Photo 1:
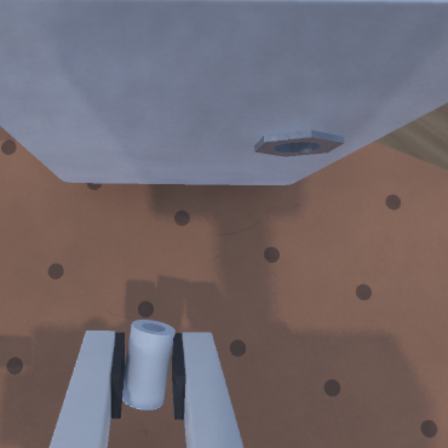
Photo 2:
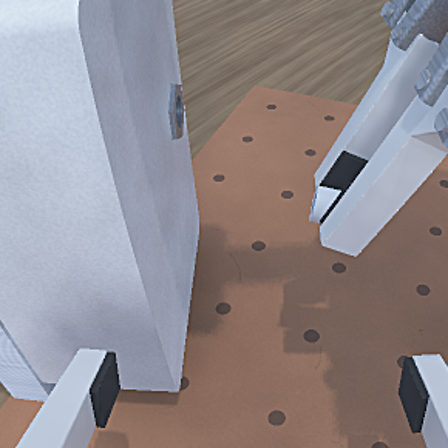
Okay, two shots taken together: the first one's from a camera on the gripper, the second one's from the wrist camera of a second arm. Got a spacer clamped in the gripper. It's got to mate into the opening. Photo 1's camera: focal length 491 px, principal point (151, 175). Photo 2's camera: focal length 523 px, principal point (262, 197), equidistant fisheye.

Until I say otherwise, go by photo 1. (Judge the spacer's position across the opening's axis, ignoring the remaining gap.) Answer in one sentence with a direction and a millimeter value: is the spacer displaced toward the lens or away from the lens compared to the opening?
It is displaced 6 mm away from the lens.

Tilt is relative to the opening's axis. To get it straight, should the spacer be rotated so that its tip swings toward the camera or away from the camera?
Away from the camera

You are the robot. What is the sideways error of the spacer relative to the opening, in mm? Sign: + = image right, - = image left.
-32 mm

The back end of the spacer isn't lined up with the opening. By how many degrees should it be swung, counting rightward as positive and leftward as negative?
+10.0°

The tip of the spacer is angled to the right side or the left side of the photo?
It is angled to the right side.

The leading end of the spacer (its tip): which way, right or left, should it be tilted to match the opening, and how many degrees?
Left, 10.0°
